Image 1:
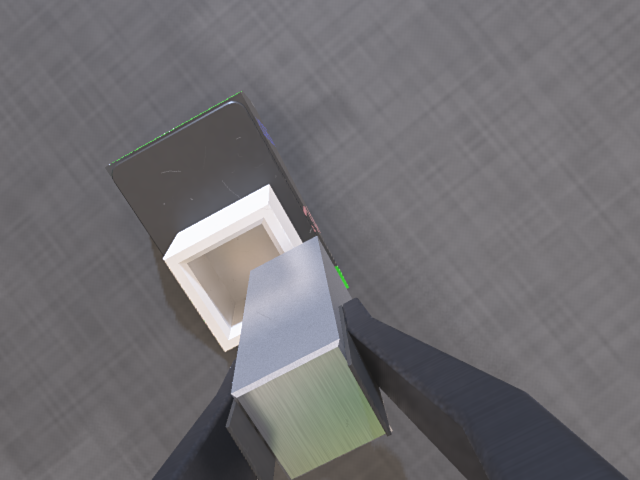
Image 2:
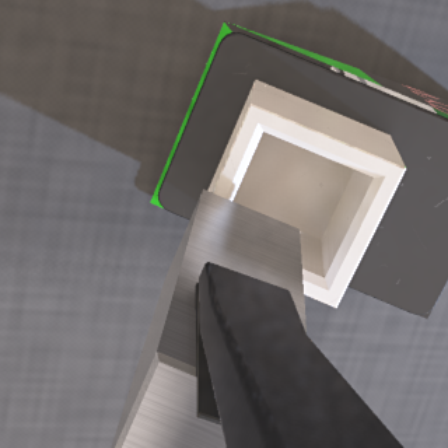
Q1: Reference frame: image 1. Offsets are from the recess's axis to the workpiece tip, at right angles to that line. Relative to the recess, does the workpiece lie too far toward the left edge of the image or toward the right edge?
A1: It lies too far toward the right edge.
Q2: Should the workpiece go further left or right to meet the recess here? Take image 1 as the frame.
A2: left
